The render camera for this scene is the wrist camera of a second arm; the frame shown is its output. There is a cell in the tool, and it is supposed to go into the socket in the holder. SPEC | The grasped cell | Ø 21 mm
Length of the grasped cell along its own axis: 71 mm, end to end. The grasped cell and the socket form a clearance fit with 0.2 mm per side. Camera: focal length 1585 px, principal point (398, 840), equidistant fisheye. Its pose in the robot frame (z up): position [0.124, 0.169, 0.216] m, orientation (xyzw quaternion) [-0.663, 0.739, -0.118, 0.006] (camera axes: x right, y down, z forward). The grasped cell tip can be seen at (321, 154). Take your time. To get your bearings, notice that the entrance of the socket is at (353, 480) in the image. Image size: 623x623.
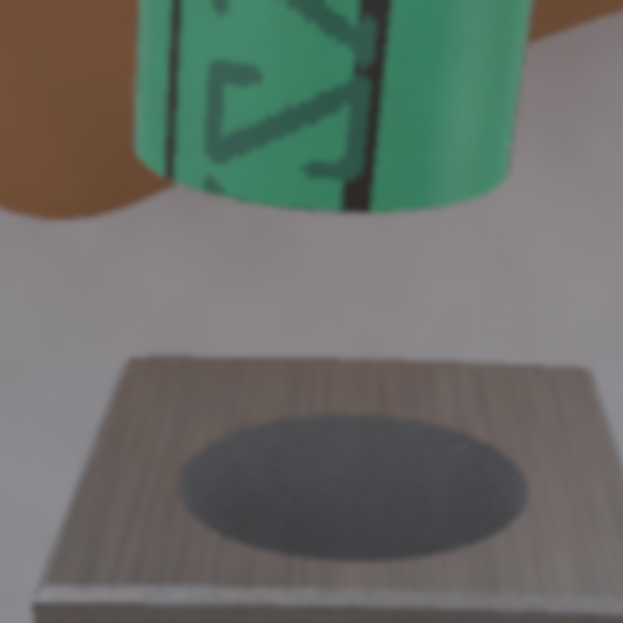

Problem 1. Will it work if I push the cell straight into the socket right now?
Not yet. Swing the cell's rear end 3 degrees left and 5 degrees to the far side, pivoting on its tip. Shift the cell 2.2 mm right. Then push it straight in.
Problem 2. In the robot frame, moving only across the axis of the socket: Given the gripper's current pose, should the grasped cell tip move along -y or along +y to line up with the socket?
-y
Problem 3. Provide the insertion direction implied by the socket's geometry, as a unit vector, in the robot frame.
[-0.67, 0.01, -0.74]
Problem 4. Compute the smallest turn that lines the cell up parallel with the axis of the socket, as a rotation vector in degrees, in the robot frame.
[-2, 5, 2]
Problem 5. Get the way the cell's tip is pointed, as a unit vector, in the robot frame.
[-0.60, 0.05, -0.80]
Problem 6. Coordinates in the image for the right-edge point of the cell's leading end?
(508, 170)
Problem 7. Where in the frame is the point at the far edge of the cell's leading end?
(325, 104)
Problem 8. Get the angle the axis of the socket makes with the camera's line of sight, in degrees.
65 degrees
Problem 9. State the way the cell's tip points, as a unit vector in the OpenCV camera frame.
[-0.10, 0.74, 0.67]
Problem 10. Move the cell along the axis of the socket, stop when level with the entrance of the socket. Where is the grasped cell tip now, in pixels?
(316, 479)
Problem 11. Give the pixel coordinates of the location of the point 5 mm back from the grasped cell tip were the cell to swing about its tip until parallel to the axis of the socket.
(323, 68)
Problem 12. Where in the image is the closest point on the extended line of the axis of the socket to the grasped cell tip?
(362, 155)
